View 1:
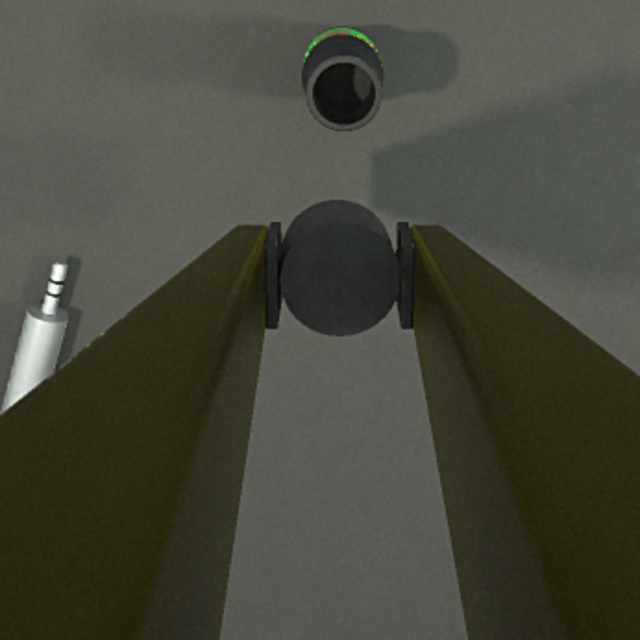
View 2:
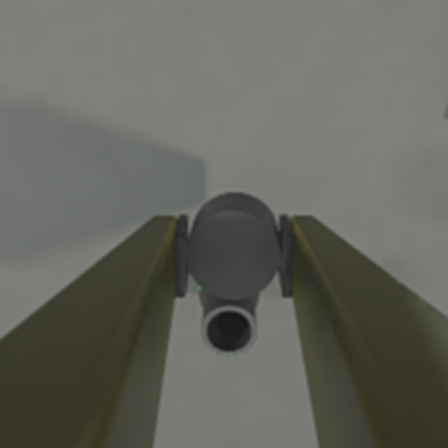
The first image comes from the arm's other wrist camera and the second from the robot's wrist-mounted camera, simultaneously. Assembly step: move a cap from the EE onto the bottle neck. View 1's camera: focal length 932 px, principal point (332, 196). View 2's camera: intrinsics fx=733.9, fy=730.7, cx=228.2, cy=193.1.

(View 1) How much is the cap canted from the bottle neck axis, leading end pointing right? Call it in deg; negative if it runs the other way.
-2.5
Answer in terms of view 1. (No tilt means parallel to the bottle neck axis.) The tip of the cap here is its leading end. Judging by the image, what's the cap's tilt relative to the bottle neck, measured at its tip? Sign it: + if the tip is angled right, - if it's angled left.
-2.5°
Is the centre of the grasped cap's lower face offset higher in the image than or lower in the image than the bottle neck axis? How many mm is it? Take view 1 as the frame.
lower, 29.4 mm
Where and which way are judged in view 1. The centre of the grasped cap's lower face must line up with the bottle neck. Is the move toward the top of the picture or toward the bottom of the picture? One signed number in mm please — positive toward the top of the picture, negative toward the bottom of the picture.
29.4
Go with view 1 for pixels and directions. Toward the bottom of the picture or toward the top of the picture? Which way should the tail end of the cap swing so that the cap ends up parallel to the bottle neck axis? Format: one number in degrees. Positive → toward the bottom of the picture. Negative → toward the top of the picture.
0.4
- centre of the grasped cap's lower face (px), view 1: (336, 252)
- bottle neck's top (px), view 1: (344, 94)
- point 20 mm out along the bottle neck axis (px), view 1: (345, 111)
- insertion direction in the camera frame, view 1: [0.00, -0.26, 0.97]
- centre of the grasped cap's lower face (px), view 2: (235, 233)
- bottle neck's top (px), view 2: (229, 331)
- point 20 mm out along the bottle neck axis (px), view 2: (229, 368)
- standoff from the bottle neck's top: 7.2 mm
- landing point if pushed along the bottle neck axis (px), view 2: (234, 224)
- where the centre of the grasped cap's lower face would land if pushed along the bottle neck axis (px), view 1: (336, 241)
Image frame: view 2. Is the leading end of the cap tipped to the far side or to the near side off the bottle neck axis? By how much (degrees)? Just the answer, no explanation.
near side, 0.4°
